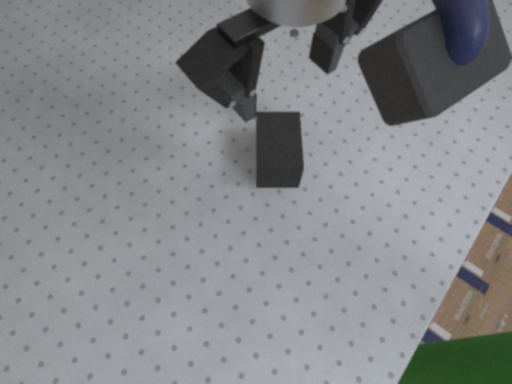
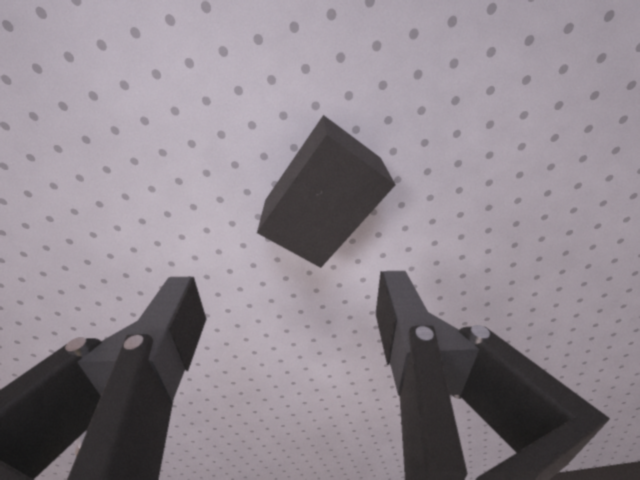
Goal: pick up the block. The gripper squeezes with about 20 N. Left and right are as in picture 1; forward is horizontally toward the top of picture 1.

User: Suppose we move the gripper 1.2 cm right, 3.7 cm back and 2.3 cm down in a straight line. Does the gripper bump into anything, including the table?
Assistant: No
